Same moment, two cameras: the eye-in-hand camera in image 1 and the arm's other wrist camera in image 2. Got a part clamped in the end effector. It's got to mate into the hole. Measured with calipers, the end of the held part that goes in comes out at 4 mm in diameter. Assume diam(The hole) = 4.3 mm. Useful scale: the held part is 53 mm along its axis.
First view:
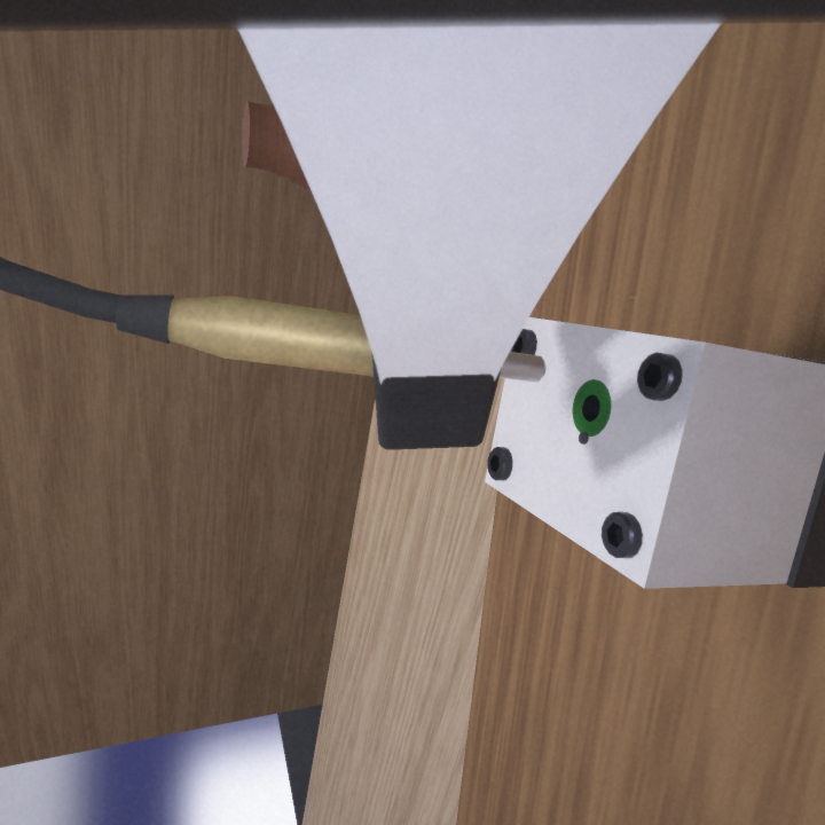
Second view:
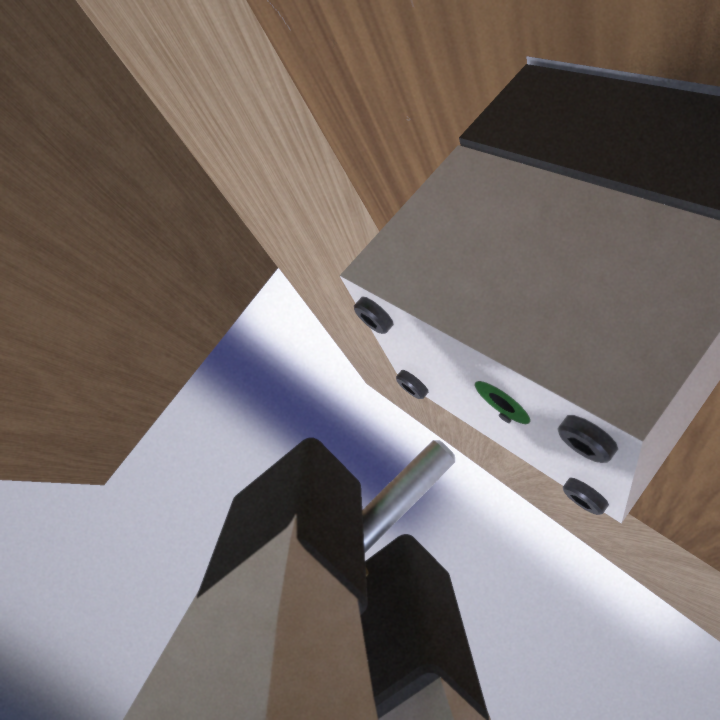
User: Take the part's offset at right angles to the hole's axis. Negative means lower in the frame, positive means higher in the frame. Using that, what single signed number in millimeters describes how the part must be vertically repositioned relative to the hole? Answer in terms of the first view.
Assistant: -4.9 mm
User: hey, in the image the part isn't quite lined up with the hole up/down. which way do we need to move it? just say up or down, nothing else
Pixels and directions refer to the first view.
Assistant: down
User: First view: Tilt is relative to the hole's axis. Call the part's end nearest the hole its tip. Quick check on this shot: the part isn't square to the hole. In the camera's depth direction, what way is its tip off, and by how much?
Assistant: Toward the camera, 7°
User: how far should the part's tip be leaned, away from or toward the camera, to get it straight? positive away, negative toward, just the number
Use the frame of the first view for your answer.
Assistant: +7°
